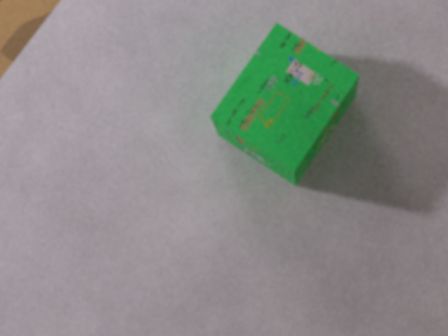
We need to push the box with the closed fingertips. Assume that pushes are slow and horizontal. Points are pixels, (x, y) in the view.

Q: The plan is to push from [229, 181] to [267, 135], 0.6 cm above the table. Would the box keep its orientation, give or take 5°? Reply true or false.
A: true
